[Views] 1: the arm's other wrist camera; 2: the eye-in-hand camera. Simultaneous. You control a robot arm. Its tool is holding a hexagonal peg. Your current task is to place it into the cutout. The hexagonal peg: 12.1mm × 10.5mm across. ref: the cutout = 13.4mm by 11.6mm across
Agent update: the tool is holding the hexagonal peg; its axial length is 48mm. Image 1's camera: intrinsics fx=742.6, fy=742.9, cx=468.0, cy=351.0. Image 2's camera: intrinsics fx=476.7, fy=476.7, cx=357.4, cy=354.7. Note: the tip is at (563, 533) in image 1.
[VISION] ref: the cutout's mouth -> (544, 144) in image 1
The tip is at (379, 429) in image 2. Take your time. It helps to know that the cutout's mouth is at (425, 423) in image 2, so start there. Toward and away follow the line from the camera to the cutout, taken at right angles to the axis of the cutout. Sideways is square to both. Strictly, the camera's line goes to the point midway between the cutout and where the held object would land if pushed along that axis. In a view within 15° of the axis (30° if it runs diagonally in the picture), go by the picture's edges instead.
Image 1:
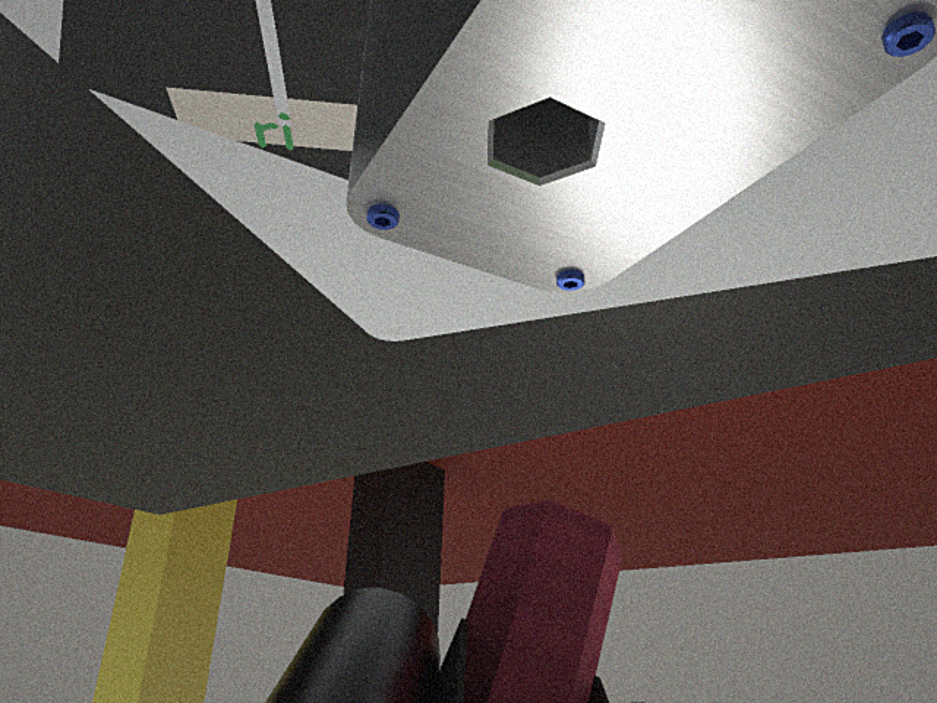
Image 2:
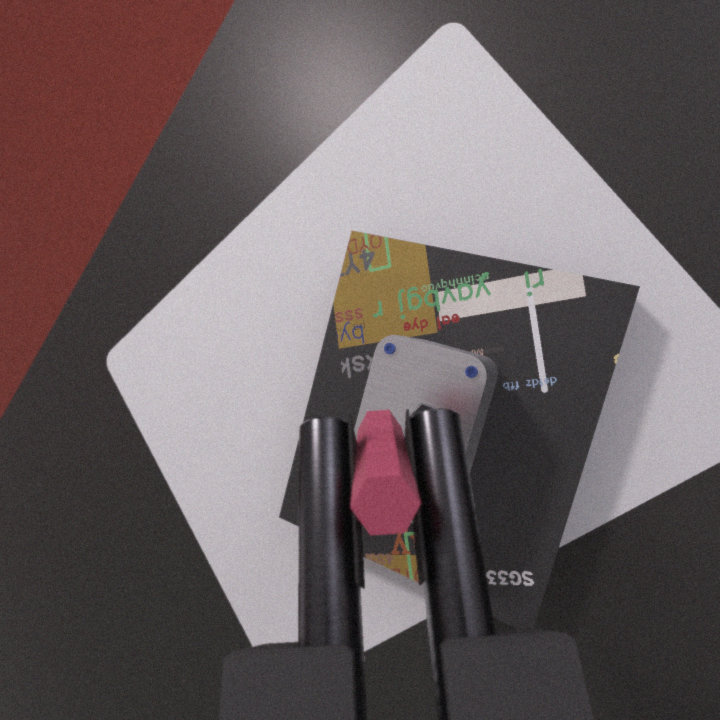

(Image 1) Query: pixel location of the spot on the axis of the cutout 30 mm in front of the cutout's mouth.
(548, 387)

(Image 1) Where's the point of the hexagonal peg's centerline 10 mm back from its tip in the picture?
(533, 635)

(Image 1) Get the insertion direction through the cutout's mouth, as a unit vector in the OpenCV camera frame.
[0.03, -0.90, 0.43]

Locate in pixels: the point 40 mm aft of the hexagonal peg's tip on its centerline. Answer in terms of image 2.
(384, 487)

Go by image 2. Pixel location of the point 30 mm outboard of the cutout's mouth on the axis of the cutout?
(401, 435)

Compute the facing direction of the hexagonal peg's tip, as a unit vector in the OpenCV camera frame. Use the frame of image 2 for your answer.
[0.02, -0.12, 0.99]

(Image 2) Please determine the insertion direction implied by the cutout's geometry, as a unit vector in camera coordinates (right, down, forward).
[0.37, 0.01, 0.93]

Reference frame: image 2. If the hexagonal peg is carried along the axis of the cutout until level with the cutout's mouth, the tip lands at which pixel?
(419, 412)

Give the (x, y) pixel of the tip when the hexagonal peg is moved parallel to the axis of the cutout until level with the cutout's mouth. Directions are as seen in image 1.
(553, 168)

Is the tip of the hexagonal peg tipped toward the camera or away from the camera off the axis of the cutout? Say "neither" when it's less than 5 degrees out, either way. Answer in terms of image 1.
Away

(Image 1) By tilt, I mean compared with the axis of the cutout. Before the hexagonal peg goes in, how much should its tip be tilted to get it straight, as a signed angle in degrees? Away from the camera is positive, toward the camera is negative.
-15°

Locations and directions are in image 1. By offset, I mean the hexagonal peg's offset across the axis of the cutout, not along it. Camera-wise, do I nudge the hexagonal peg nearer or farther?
nearer

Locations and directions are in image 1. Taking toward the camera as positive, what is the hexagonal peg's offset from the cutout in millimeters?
-4.2 mm

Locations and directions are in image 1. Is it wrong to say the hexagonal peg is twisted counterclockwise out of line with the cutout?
No
